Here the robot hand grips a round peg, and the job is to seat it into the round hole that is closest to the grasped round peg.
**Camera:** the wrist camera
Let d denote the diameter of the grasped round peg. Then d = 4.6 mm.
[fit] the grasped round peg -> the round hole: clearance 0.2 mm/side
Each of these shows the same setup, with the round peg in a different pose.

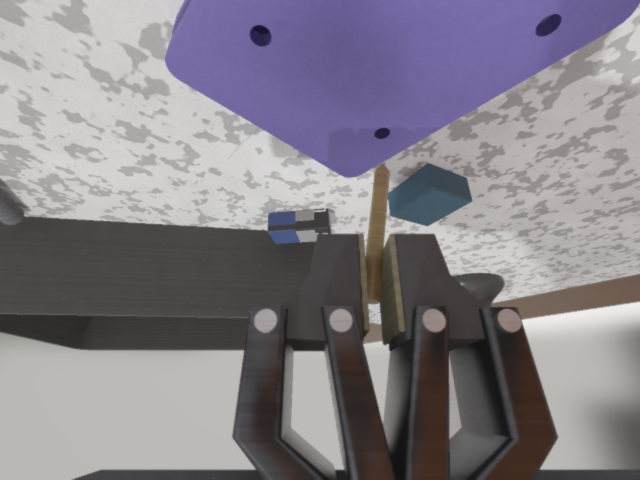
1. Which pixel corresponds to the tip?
(382, 165)

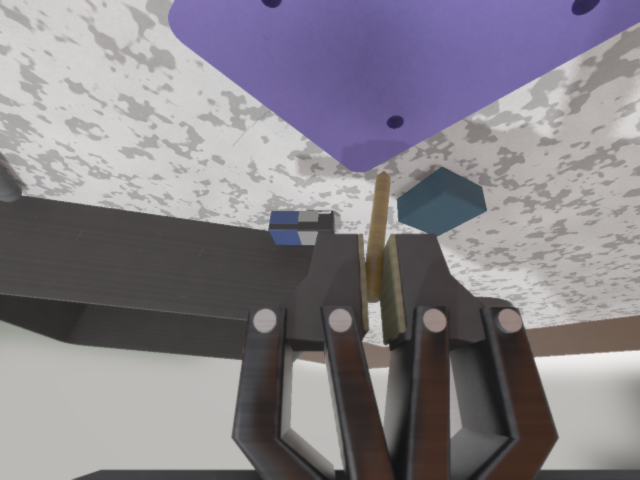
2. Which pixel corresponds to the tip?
(383, 172)

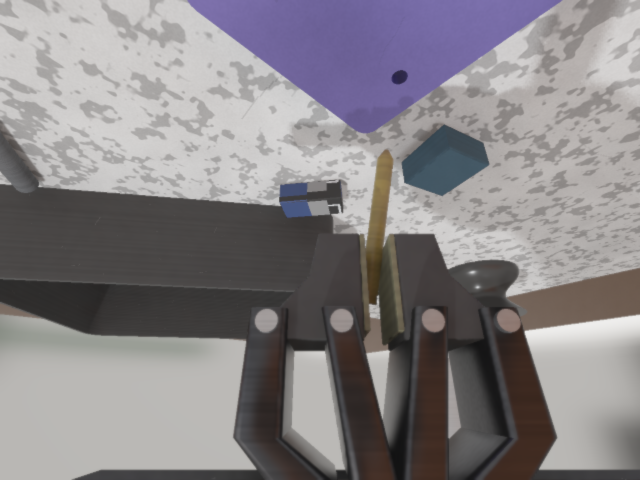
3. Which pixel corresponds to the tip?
(386, 150)

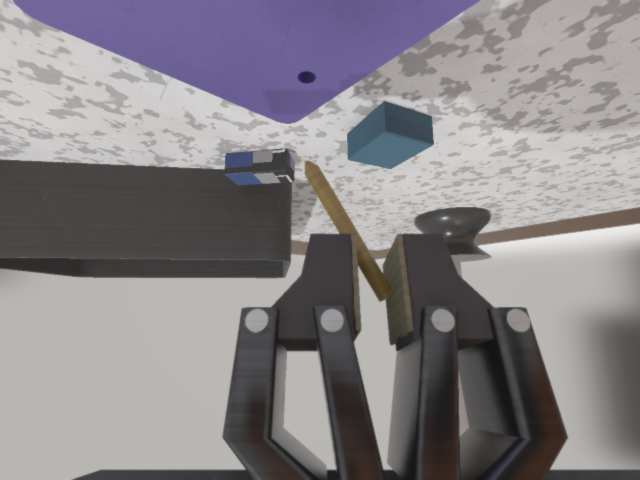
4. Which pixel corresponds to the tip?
(306, 161)
